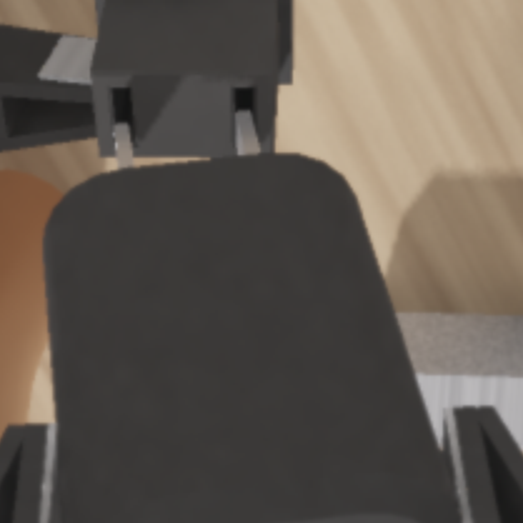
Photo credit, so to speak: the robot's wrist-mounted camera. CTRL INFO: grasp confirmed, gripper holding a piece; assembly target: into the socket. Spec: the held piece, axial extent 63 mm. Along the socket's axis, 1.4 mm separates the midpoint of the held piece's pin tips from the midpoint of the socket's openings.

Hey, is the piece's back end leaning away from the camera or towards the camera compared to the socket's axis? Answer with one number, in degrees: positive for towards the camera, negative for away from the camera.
3

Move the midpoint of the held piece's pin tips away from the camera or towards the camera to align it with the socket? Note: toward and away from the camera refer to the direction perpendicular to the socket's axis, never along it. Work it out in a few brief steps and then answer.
Leading end at (183, 141), socket at (183, 117)
Gap along the axis ≈ 1.4 mm
Pushed straight in, it lands at (184, 133)
Its miss has a component of 16.6 px away from the camera
Scale that way ≈ 7.93 px/mm
Offset = 16.6 / 7.93 = 2.1 mm
=> Towards

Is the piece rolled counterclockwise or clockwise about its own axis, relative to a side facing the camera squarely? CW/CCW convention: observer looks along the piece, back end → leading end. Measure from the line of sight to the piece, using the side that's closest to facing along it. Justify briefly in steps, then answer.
Across its leading end, its midline runs from (115, 148) to (250, 134)
Square to the camera, that would run from (116, 154) to (249, 128)
So it's rolled about 6° clockwise
=> Clockwise

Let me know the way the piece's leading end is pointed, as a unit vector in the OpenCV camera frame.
[-0.13, -0.65, 0.75]

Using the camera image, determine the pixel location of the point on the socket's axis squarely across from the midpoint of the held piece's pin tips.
(182, 124)

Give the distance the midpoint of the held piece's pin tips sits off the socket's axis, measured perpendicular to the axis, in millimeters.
2.1 mm
